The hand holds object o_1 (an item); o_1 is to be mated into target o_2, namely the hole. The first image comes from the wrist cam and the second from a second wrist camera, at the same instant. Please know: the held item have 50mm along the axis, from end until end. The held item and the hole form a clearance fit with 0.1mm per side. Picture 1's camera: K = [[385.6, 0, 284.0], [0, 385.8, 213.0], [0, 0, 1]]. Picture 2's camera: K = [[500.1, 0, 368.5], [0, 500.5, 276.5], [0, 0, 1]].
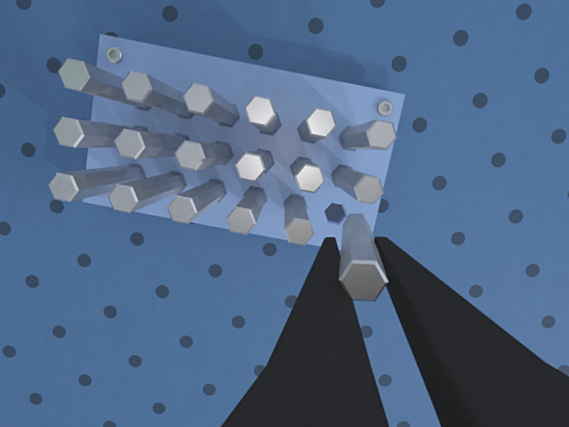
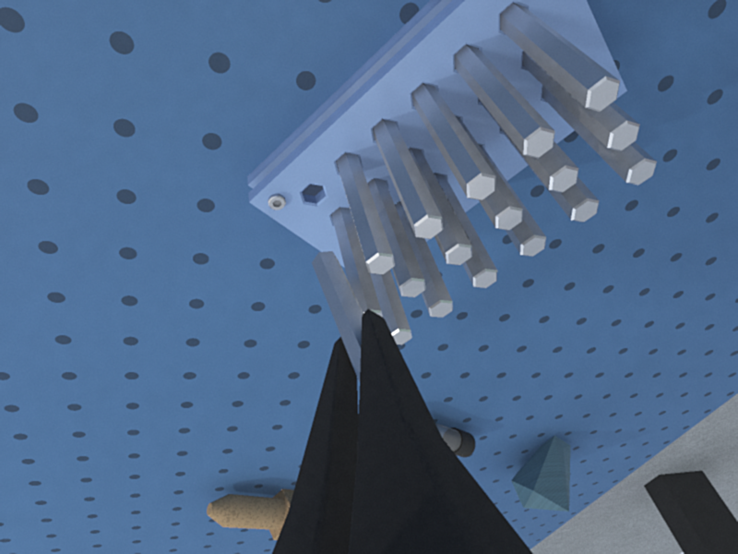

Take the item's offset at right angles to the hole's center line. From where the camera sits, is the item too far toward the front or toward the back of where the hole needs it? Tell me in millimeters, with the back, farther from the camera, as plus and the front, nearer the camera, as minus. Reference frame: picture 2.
+2.6 mm
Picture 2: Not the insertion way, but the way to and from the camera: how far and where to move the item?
2.6 mm closer to the camera
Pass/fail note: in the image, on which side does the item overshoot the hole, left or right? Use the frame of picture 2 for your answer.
Left
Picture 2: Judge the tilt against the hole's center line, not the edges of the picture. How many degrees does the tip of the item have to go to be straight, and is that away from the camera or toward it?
5°, toward the camera
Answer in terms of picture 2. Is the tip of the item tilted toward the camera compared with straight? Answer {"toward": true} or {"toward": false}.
{"toward": false}
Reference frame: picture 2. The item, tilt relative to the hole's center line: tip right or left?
Left
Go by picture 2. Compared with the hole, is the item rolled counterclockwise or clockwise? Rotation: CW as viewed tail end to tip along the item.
Counterclockwise
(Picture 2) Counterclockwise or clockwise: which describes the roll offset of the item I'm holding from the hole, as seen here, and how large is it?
Counterclockwise, 11°.
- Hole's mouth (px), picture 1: (335, 213)
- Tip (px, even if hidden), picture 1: (355, 224)
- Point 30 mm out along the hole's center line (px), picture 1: (349, 232)
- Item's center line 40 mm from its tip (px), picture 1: (361, 263)
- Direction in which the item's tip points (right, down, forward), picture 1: [0.16, -0.14, 0.98]
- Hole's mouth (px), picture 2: (314, 195)
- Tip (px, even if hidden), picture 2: (324, 260)
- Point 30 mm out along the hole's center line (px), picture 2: (329, 265)
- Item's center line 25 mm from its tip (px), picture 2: (352, 325)
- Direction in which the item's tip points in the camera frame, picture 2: [-0.32, -0.60, 0.74]
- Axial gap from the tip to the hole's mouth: 25.1 mm
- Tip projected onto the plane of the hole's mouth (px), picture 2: (312, 202)
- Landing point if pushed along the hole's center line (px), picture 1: (342, 209)
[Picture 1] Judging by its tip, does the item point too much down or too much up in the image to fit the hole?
down
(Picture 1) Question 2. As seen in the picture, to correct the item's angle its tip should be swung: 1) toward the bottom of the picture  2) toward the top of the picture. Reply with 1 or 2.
2
